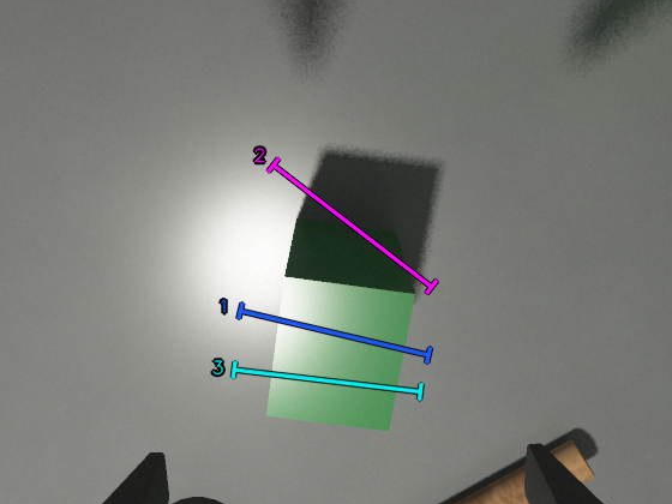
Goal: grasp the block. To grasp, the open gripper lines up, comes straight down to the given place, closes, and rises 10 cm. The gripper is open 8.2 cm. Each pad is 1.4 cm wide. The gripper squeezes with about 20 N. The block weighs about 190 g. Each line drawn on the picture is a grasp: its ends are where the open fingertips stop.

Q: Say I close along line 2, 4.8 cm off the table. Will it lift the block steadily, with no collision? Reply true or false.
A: false
